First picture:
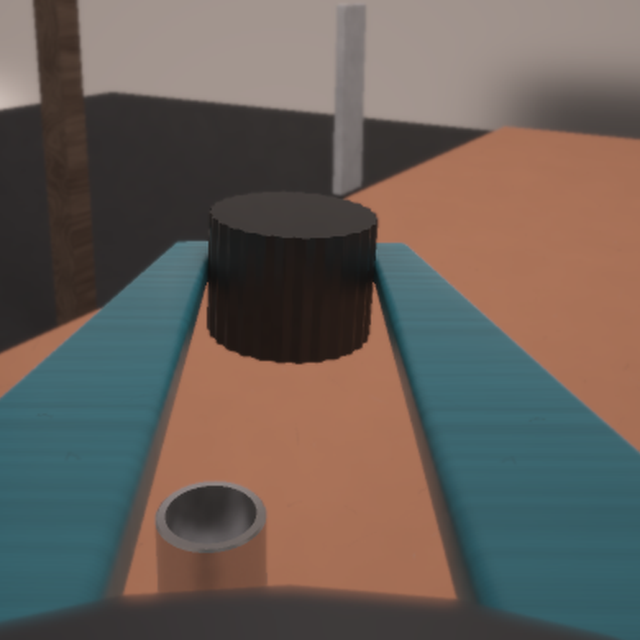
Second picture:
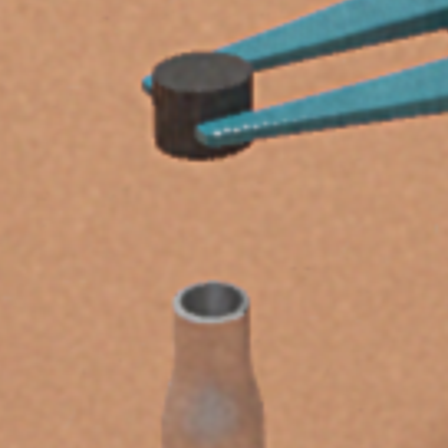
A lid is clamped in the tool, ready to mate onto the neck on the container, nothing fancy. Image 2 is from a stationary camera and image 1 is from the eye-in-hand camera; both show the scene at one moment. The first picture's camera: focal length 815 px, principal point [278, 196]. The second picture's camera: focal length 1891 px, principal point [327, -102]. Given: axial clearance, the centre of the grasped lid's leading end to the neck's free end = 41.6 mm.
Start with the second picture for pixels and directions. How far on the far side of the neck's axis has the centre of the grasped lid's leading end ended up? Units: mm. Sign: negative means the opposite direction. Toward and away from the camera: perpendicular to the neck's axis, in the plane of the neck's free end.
+15.9
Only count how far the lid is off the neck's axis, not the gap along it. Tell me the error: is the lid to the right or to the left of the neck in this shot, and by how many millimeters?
To the left, 1.4 millimeters
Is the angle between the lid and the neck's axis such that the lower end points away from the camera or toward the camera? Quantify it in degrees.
Toward, 2.0°
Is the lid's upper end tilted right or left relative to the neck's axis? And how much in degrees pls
Left, 1.4°
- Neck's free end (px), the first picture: [211, 513]
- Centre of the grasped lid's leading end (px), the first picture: [288, 327]
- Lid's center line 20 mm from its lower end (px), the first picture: [293, 215]
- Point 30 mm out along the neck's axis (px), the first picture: [207, 371]
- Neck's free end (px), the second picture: [211, 300]
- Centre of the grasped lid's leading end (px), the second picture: [204, 139]
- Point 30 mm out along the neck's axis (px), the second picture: [210, 204]
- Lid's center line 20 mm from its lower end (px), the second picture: [202, 72]
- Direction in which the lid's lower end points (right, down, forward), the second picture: [0.02, 0.95, 0.31]
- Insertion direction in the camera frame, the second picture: [-0.01, 0.94, 0.34]
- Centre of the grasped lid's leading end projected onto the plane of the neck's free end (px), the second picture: [206, 270]
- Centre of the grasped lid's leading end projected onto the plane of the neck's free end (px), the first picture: [287, 534]
